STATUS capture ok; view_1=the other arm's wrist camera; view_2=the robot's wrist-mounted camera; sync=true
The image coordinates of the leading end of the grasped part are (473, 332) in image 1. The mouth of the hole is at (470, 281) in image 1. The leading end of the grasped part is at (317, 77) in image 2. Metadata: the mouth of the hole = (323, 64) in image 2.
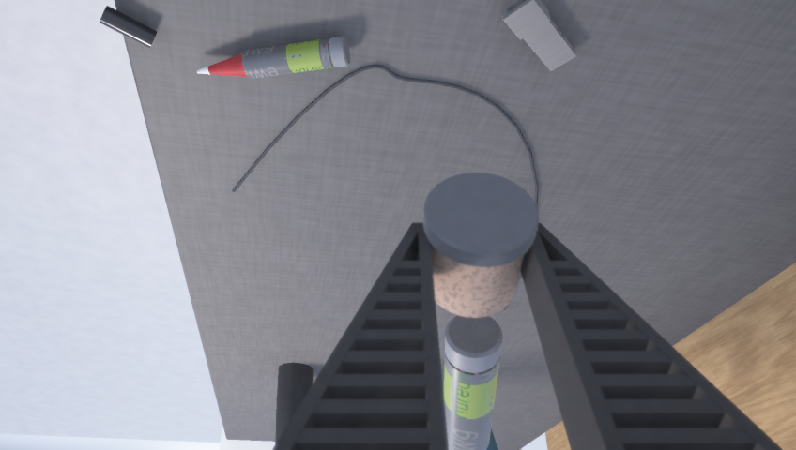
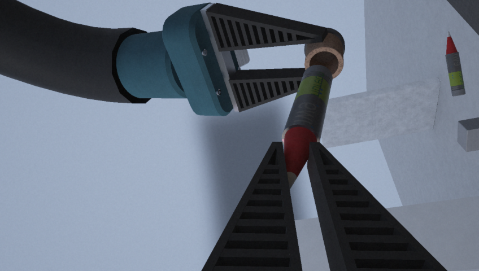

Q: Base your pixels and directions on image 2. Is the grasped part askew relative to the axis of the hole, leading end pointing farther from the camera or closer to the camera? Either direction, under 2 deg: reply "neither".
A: neither

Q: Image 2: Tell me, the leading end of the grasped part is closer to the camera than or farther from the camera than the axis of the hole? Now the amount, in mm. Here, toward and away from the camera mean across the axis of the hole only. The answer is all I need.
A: Closer, 2.2 mm

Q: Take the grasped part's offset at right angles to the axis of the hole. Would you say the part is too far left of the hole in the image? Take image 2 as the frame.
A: Yes

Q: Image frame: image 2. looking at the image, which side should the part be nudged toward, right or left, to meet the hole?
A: right

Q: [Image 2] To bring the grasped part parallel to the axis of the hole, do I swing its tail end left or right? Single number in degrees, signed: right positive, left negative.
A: 5.6

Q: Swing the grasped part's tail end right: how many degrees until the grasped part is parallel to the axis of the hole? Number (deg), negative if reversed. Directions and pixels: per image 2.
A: 5.6

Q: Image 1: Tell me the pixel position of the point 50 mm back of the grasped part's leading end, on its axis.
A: (467, 418)

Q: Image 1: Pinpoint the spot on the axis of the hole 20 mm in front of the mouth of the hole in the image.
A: (464, 321)

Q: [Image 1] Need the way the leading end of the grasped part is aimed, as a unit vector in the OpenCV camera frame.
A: [-0.04, -0.75, -0.66]

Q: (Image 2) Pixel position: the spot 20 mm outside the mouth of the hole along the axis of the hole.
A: (323, 79)

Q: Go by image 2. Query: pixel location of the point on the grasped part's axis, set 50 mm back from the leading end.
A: (304, 124)

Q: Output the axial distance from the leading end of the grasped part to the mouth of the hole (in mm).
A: 21.2 mm

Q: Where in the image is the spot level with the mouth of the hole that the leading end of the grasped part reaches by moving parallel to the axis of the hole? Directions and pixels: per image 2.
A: (318, 61)

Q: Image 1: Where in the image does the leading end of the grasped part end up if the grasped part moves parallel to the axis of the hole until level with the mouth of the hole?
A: (481, 289)
